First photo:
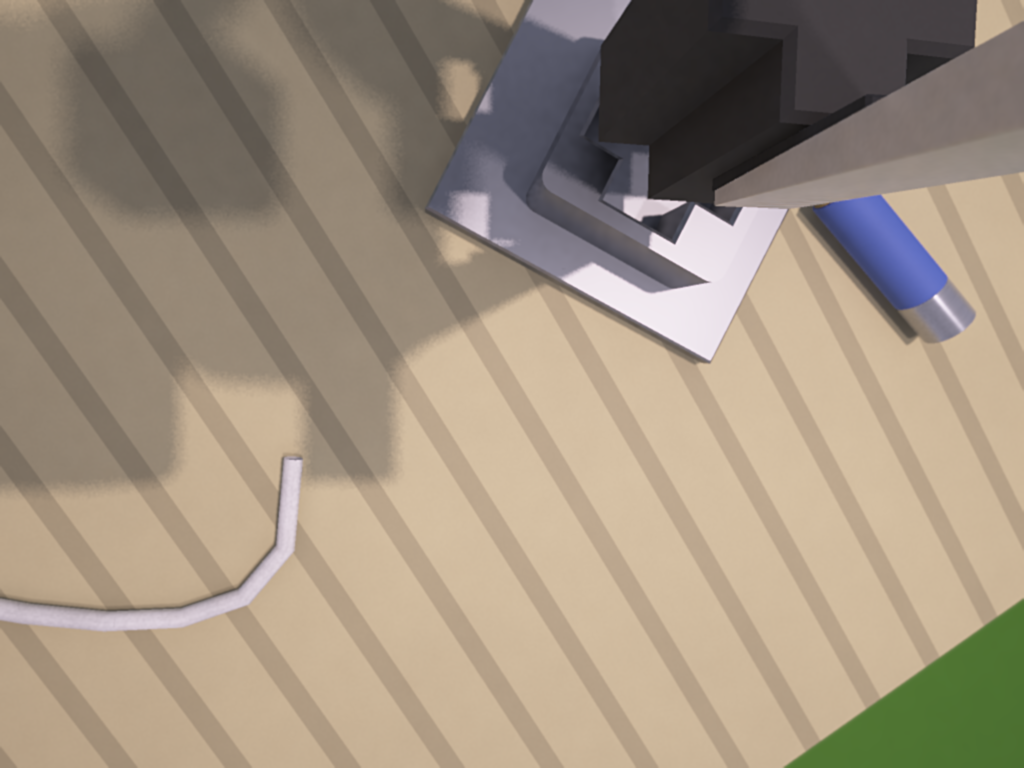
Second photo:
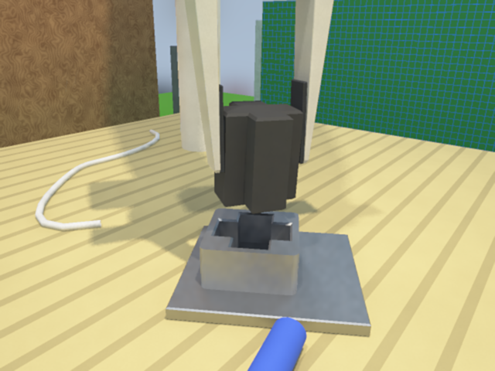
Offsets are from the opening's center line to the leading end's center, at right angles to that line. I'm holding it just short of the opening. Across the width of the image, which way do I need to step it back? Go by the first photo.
To the right.
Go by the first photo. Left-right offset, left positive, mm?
4.2 mm
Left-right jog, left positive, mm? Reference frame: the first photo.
-4.2 mm
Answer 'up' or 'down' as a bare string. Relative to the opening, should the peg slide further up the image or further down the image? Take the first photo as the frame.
down
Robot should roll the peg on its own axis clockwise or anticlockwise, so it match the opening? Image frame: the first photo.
clockwise
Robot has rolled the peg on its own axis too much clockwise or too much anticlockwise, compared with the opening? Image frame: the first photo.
anticlockwise
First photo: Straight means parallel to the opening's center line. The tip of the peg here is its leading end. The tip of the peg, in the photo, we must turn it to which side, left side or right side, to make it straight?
right
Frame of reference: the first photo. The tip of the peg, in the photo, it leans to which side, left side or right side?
left
